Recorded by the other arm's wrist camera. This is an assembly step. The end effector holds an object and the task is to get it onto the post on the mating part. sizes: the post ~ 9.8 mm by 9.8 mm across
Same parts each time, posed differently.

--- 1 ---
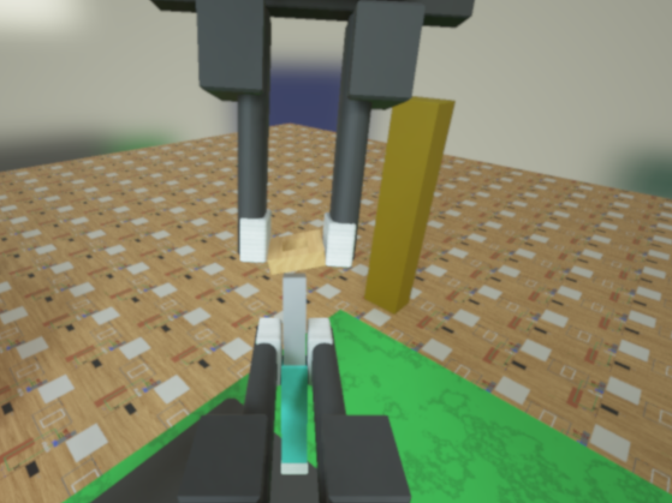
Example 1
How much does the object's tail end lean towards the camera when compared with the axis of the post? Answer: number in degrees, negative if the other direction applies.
16
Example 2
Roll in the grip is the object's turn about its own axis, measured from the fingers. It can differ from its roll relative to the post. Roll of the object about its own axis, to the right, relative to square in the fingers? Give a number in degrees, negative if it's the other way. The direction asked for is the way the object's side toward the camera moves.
2
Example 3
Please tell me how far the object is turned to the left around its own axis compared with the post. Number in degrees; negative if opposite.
0

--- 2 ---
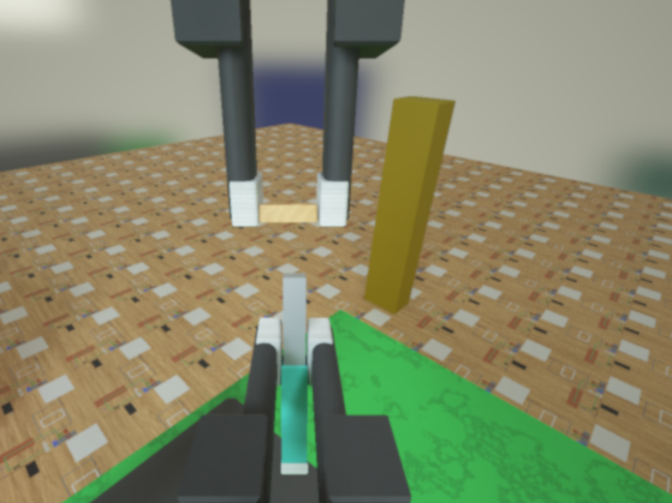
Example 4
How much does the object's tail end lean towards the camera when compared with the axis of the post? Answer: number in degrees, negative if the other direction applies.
0
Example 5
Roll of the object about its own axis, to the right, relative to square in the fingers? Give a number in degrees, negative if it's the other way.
-3
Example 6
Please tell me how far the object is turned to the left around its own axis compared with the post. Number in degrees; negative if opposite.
3

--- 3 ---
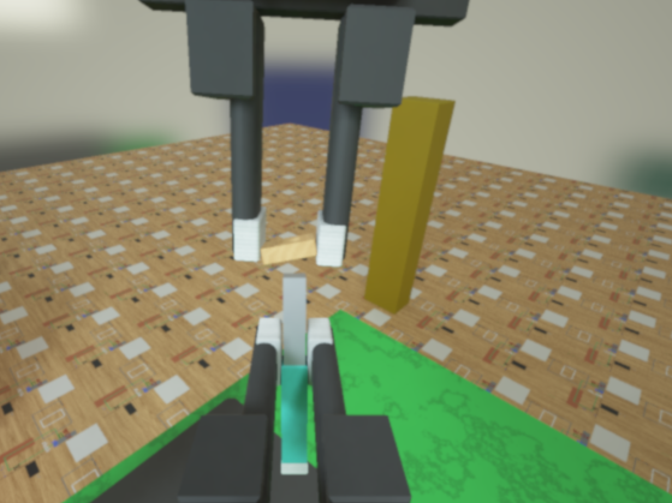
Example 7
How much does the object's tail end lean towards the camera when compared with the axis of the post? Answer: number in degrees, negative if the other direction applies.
0
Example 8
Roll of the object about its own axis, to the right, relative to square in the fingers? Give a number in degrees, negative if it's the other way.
1
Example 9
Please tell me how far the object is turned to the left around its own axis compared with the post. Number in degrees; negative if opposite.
0

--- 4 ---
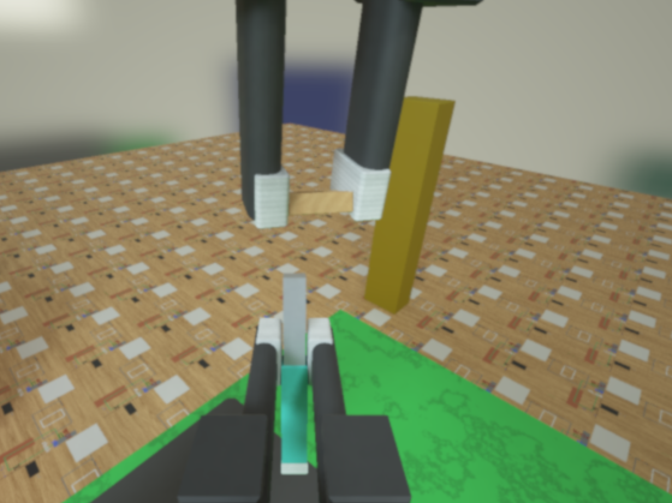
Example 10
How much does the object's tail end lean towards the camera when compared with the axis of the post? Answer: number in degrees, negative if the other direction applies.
2
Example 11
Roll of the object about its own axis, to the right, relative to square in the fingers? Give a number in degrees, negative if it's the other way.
0
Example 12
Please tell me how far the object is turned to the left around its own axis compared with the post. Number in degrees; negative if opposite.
-16

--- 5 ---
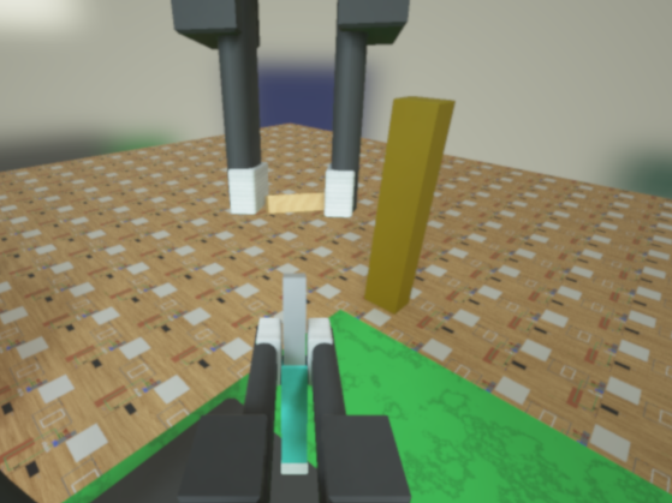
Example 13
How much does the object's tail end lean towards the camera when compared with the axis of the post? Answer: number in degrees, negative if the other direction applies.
0
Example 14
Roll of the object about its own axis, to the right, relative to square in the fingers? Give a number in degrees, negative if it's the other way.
16
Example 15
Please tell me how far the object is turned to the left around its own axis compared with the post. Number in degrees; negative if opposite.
-8

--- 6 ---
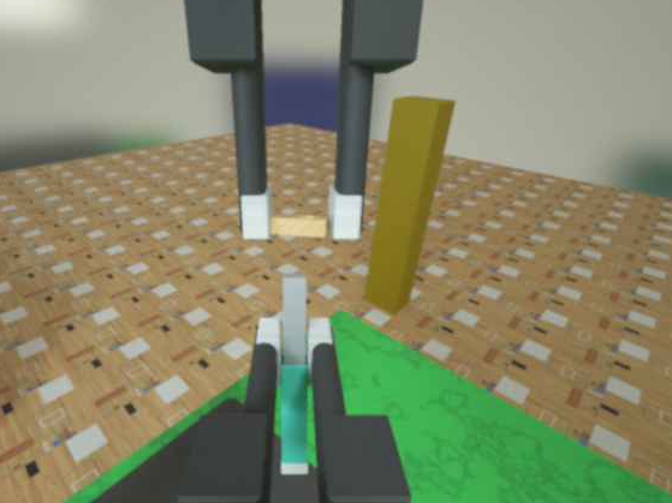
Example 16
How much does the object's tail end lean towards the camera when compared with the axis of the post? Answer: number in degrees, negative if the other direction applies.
1
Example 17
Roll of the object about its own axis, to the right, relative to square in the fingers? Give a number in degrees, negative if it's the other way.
-8
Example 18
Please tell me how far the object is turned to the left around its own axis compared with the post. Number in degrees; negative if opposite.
8

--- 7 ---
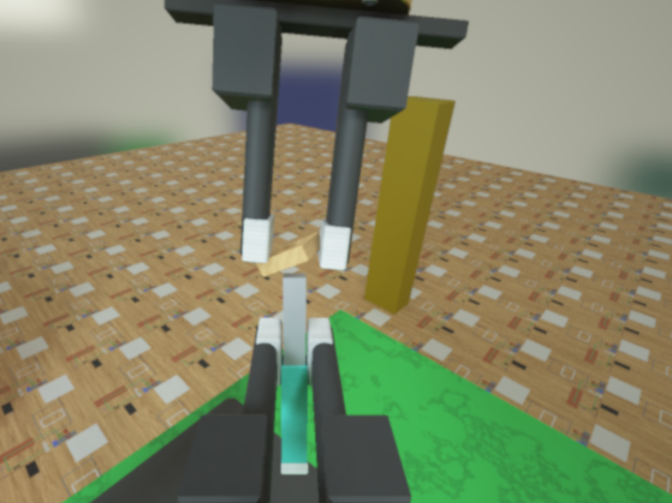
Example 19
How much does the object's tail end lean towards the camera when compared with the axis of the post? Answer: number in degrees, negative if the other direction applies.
-1
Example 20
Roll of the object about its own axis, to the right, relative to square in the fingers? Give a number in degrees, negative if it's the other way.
-23
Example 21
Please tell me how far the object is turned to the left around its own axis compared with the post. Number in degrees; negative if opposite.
23

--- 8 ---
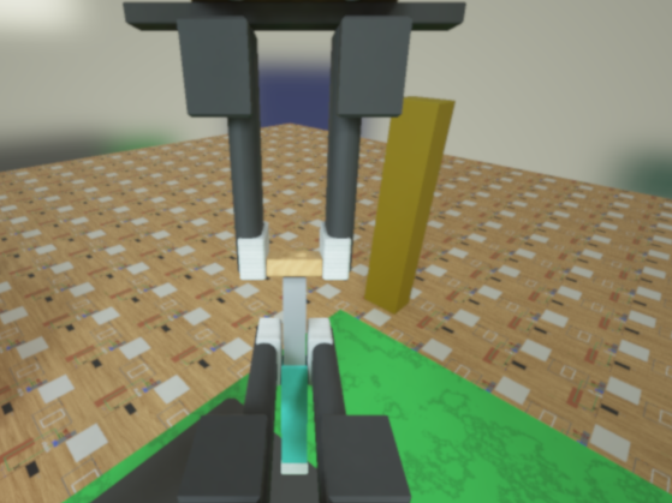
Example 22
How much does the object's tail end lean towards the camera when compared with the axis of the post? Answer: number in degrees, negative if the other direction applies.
0
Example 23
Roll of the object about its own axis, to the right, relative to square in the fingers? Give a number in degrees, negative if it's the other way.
0
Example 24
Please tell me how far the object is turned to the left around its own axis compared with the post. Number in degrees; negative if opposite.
0
